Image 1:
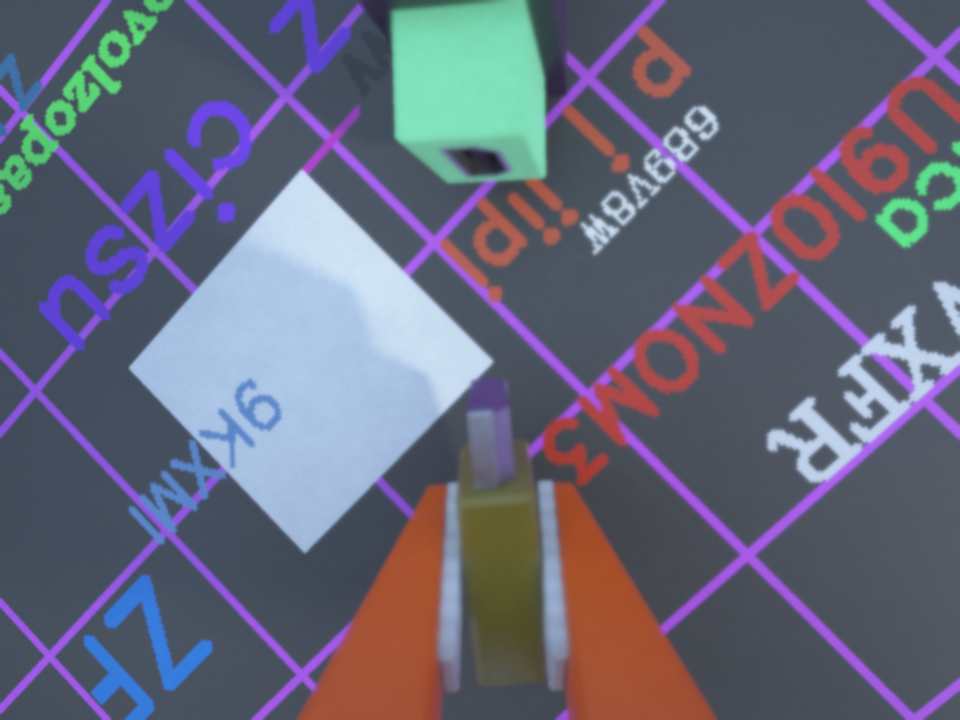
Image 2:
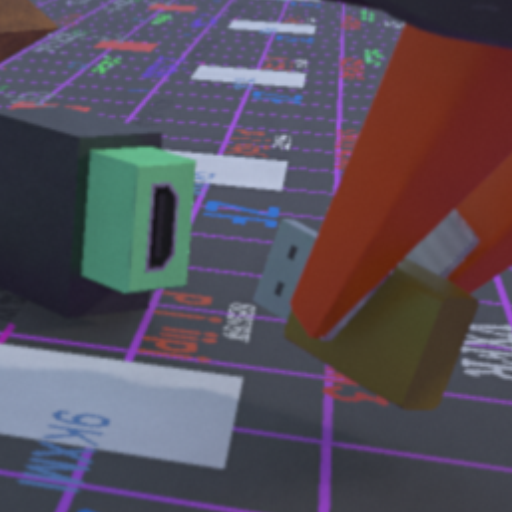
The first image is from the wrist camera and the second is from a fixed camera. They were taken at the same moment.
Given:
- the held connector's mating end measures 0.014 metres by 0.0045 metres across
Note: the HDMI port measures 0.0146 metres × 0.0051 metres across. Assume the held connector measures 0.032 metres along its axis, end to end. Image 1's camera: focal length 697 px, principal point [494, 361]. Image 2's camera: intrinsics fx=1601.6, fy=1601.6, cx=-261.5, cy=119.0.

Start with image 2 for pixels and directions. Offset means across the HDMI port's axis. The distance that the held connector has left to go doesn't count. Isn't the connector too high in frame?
Yes
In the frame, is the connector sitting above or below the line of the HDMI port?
Above
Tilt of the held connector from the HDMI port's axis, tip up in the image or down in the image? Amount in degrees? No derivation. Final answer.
9° up
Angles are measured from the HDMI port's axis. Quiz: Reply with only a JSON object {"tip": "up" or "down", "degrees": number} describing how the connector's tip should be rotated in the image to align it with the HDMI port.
{"tip": "down", "degrees": 9}
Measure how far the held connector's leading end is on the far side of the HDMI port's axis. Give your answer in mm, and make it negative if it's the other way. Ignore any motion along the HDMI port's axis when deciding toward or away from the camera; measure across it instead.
0
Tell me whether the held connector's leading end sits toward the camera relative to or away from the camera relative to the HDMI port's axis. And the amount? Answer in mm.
0 mm
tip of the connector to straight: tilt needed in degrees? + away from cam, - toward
+6°
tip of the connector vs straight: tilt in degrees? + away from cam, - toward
-6°
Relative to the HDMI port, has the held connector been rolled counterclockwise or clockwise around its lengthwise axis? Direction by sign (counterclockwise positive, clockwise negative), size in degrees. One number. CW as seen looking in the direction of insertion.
-9
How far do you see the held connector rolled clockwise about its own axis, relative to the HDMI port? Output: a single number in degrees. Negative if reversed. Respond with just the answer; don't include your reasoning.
9
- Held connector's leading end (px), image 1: [488, 393]
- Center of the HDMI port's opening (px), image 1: [480, 162]
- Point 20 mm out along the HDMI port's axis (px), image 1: [483, 337]
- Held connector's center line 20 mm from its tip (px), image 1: [502, 549]
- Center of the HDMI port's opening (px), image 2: [162, 226]
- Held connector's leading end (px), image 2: [276, 260]
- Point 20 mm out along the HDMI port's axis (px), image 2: [244, 254]
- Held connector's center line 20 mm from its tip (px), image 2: [373, 316]
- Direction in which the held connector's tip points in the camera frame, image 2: [-0.44, -0.34, 0.83]
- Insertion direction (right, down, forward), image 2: [-0.42, -0.17, 0.89]
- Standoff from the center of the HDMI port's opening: 26 mm
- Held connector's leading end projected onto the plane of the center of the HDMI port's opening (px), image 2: [165, 222]
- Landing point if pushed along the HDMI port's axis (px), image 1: [483, 161]
